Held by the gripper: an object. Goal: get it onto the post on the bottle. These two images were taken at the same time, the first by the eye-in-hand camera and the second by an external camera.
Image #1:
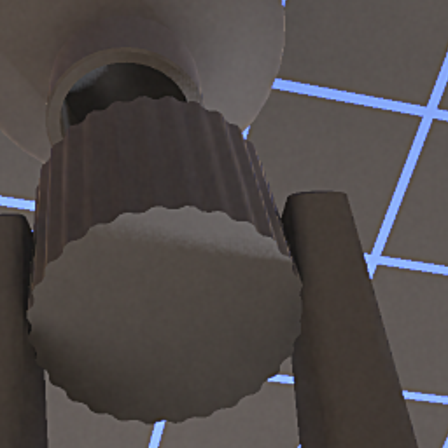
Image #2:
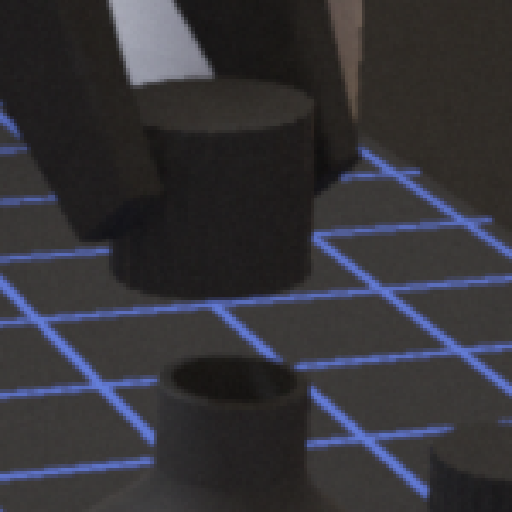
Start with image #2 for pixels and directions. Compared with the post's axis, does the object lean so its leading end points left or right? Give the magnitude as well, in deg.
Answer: Right, 2.5 degrees

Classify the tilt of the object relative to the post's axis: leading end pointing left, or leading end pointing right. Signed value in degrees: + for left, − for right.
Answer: -2.5
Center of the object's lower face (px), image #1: (152, 199)
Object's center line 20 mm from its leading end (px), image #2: (211, 133)
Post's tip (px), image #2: (234, 378)
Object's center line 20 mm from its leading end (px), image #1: (165, 296)
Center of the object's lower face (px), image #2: (210, 268)
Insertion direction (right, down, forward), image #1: [-0.08, -0.48, 0.87]
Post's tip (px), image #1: (125, 123)
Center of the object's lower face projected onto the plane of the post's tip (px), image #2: (205, 376)
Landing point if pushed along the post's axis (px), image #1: (148, 140)

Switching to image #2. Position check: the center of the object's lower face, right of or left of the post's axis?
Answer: Left

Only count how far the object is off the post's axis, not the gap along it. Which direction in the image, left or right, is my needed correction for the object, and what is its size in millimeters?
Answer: Right, 4 mm
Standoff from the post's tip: 16 mm
